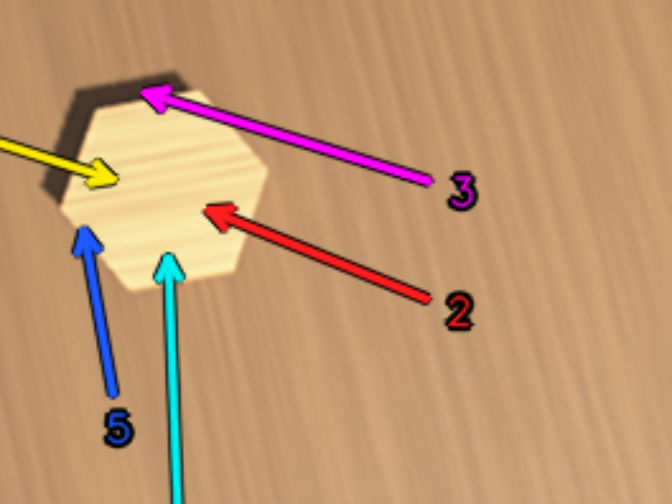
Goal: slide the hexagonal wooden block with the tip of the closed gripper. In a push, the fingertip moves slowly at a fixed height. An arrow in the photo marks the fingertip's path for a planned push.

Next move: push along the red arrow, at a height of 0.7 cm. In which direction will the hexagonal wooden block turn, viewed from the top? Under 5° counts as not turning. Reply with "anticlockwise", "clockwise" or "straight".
straight
